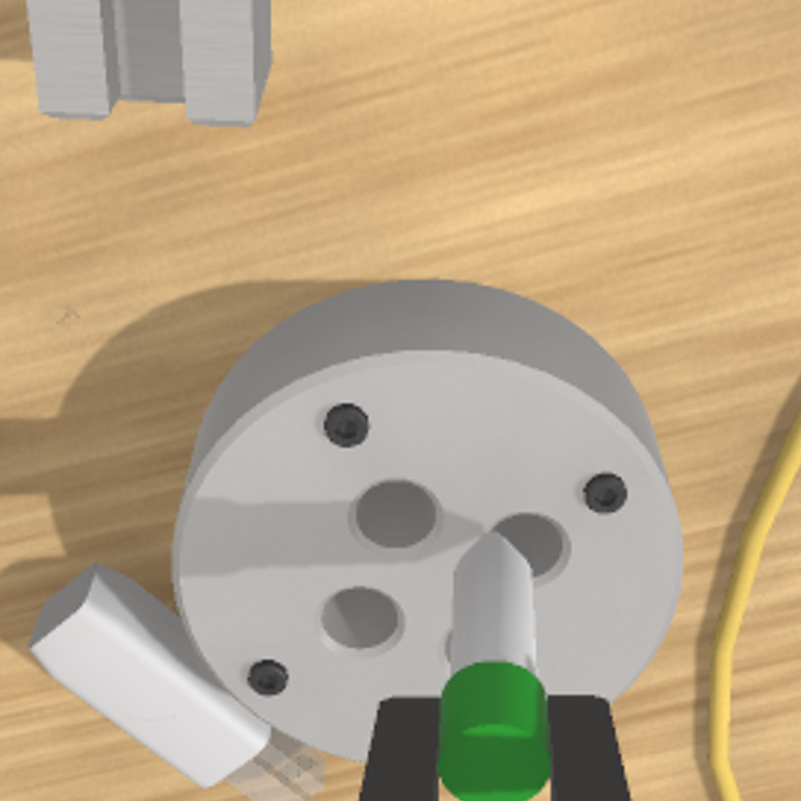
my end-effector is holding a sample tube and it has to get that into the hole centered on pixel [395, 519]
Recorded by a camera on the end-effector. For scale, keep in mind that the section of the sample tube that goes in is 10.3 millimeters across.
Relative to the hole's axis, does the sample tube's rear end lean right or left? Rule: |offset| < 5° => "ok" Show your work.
Tip at (492, 538)
30 mm back along its center line: (493, 676)
If it were straight, that would be at (505, 678)
The difference has a component of 11.5 px left
At about 8.4 px/mm, that's 11.5 / 8.4 = 1.4 mm
Its rear end leans asin(1.4 / 30) = 3° that way, so its tip points right
=> ok
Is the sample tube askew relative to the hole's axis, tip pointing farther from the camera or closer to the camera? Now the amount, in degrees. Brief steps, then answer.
If it were straight, the sample tube would be seen about 34° from end-on
It's seen about 33° from end-on
Its rear end leans 34 - 33 = 1° closer to the camera, so its tip points farther from the camera
=> 1° farther
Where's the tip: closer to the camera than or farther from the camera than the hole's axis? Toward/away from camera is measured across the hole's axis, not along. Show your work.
Tip at (492, 538), hole at (395, 519)
Gap along the axis ≈ 2.4 mm
Pushed straight in, it lands at (491, 529)
Its miss has a component of 13.5 px farther from the camera
Scale that way ≈ 6.08 px/mm
Offset = 13.5 / 6.08 = 2.2 mm
=> farther
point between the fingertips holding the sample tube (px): (493, 710)
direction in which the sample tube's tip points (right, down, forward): [0.01, -0.57, 0.82]
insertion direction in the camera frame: [-0.04, -0.58, 0.82]
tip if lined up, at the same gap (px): (395, 528)
